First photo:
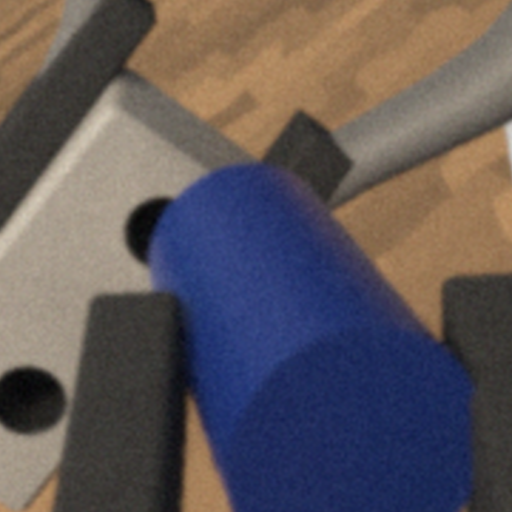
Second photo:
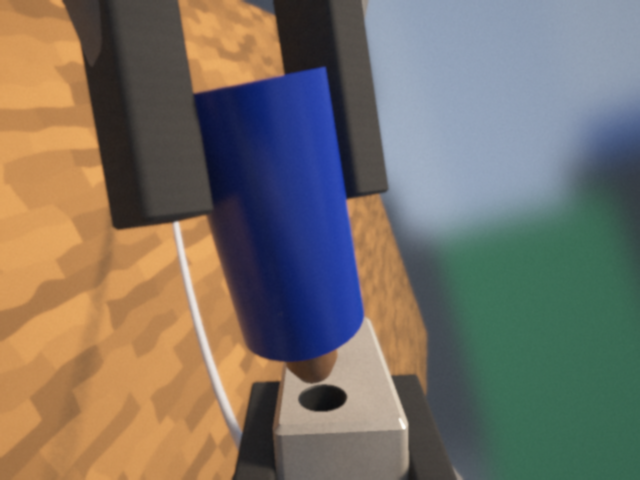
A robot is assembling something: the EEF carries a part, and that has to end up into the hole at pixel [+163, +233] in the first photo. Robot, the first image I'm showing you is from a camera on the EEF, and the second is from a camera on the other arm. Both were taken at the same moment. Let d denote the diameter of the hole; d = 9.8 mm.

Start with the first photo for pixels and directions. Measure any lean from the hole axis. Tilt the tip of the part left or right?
Right

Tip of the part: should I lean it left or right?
Right.

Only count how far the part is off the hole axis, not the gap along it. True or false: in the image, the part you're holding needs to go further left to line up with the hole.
True

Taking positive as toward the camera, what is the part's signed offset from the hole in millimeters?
+9.3 mm

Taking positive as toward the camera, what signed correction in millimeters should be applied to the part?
-9.3 mm

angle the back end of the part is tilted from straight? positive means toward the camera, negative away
+7.3°

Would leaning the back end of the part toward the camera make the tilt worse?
Yes
